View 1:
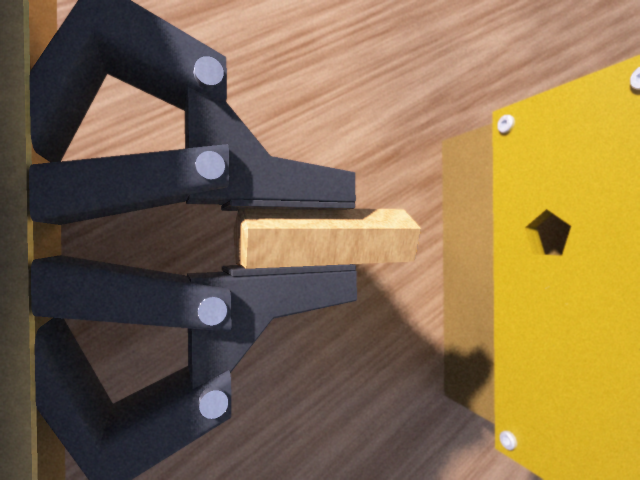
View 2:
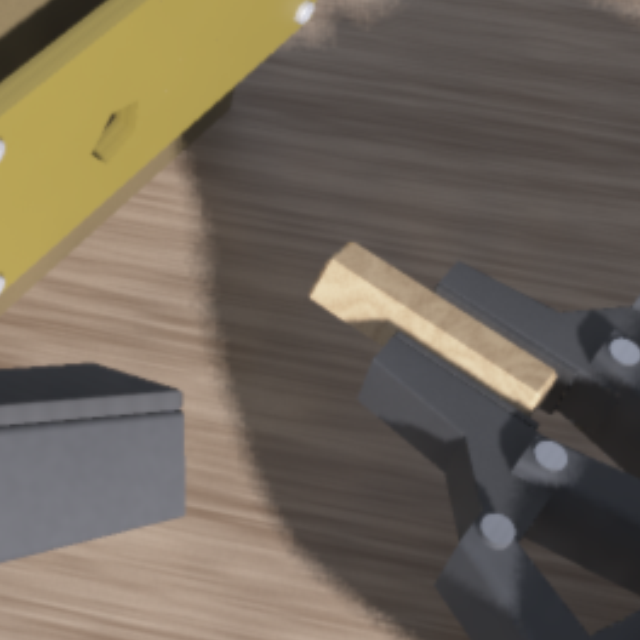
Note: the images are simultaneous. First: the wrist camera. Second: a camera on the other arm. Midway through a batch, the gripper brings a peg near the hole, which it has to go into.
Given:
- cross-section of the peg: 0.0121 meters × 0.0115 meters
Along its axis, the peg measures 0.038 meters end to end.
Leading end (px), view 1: (406, 237)
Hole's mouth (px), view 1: (546, 234)
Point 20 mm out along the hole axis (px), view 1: (490, 235)
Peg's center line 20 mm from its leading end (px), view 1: (324, 238)
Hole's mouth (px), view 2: (116, 132)
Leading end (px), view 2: (328, 271)
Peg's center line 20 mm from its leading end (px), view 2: (434, 341)
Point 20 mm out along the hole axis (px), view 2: (206, 191)
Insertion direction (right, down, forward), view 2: [-0.75, -0.52, 0.41]
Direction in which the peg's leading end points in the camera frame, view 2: [-0.75, -0.52, 0.41]
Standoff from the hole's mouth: 45 mm
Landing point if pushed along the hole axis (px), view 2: (117, 133)
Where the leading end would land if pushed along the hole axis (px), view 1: (545, 235)
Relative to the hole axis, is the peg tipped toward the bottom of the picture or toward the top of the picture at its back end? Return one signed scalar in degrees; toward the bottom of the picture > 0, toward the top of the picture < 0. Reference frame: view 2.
0.0
